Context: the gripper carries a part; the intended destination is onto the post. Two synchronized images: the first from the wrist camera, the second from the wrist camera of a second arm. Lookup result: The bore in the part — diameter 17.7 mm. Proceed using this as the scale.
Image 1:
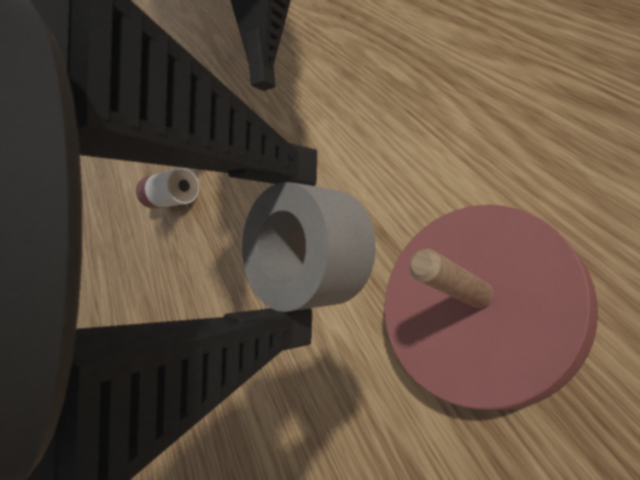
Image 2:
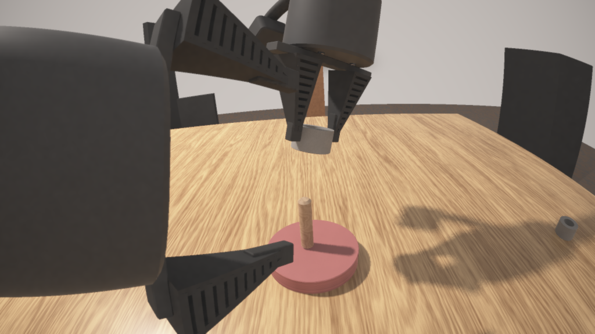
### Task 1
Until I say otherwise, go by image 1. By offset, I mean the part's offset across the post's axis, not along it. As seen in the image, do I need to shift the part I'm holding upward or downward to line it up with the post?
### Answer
upward
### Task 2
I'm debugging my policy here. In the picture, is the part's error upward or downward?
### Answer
Downward
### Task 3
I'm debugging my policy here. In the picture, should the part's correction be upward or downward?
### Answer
Upward
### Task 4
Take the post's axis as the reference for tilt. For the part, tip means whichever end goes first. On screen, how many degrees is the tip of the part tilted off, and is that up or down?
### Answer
15°, up
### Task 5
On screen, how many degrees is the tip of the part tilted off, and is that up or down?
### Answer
15°, up
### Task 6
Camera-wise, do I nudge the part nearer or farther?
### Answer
nearer
